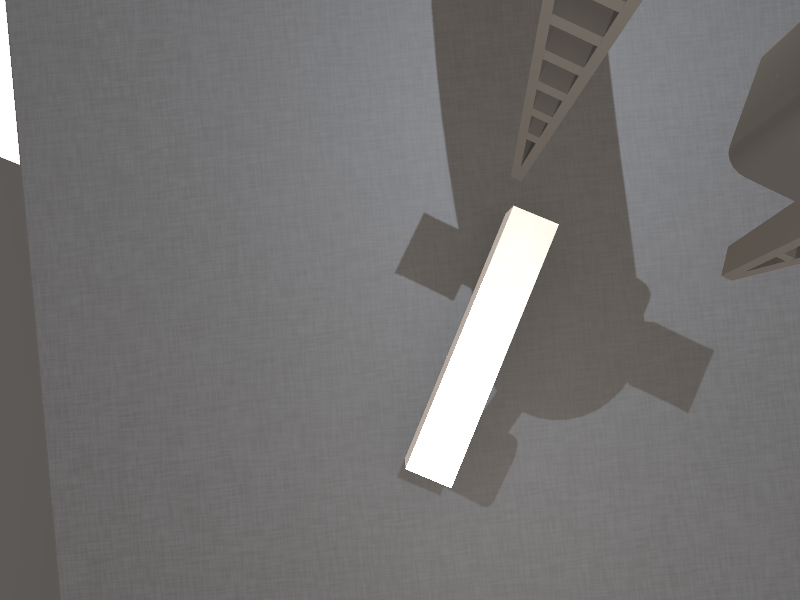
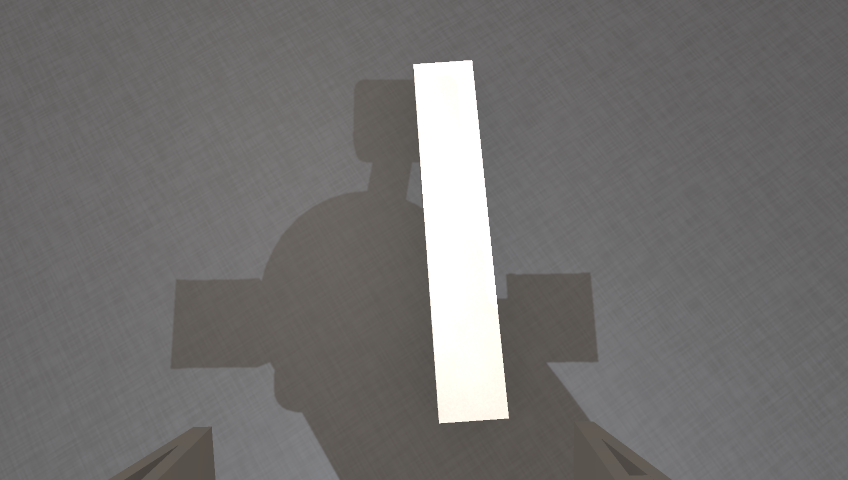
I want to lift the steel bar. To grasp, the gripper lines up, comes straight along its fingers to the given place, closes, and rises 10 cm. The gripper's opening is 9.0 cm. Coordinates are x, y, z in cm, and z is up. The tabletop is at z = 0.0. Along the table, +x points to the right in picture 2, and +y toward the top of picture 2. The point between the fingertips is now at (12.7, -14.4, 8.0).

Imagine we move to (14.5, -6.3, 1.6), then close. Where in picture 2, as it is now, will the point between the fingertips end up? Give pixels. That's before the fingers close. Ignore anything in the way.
(450, 215)

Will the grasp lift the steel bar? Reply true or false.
true
